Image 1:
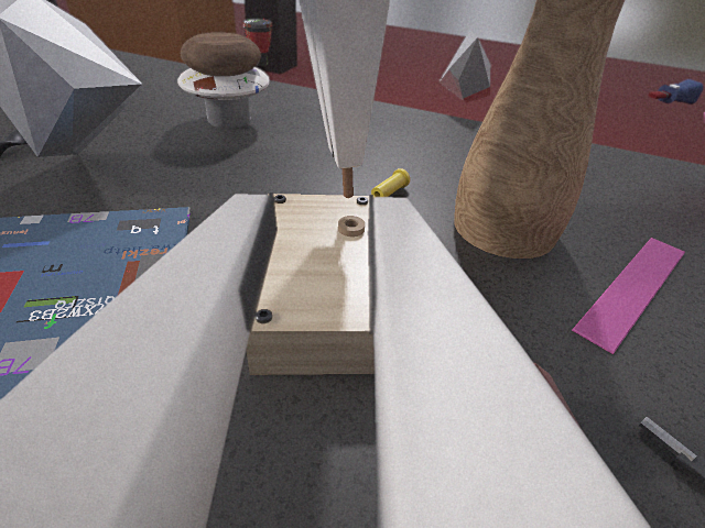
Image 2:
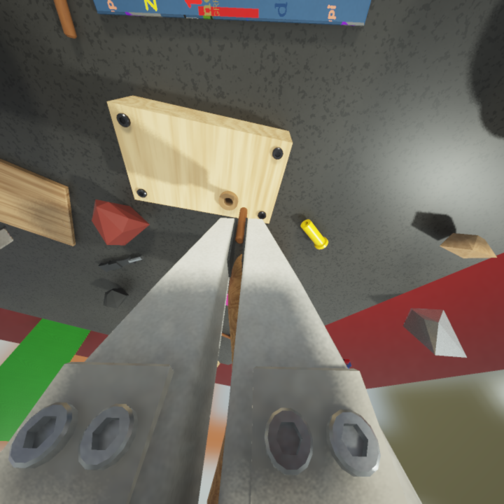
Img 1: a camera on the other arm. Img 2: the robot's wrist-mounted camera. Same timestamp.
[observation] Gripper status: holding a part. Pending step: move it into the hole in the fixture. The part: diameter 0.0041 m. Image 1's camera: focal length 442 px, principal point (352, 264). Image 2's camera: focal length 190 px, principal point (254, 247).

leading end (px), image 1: (348, 196)
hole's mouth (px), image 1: (351, 223)
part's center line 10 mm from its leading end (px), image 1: (347, 173)
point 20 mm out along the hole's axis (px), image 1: (354, 177)
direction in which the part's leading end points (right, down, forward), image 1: [0.03, 0.78, 0.62]
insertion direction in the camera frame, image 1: [-0.06, 0.77, 0.63]
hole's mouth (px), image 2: (228, 202)
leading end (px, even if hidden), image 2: (243, 209)
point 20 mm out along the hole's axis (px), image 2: (221, 223)
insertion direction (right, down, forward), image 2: [0.05, -0.69, 0.72]
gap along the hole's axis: 6.5 mm
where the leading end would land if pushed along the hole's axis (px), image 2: (244, 203)
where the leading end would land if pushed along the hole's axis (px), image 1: (347, 210)
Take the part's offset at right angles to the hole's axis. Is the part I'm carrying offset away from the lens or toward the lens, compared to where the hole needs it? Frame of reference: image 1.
It's offset away from the lens.
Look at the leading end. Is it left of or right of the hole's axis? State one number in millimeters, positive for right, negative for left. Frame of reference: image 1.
-1.9
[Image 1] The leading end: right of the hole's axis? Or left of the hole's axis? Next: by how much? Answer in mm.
1.9 mm left
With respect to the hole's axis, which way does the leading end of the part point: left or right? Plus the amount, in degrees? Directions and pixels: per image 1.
5 degrees right
